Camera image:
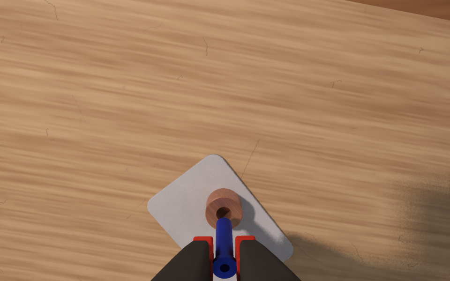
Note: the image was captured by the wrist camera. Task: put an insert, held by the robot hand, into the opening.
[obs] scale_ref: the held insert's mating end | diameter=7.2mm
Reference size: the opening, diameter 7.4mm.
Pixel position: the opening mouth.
(223, 214)
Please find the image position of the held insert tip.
(223, 224)
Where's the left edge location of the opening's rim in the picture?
(216, 214)
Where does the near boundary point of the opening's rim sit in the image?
(223, 207)
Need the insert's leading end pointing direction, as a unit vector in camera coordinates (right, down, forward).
[-0.01, -0.32, 0.95]
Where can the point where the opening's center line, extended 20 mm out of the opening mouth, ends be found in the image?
(224, 235)
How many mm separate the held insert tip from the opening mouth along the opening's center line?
8.0 mm
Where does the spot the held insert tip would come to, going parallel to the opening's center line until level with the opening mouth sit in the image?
(223, 216)
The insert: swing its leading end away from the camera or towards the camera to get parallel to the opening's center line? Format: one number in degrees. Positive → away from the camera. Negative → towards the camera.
6
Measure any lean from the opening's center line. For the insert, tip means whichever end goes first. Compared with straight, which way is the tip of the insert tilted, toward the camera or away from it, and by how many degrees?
Toward the camera, 6°
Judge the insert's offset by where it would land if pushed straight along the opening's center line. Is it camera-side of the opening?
No.
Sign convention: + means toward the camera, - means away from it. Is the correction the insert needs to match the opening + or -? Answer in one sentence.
The correction is +.
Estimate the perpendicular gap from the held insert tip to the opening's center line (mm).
1.2 mm
